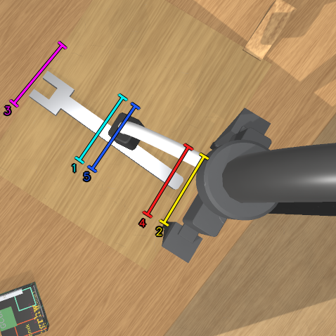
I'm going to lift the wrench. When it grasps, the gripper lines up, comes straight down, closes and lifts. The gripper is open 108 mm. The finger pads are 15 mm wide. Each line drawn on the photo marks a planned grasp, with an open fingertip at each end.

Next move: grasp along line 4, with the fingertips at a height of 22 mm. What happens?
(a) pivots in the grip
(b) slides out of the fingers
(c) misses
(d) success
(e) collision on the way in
c
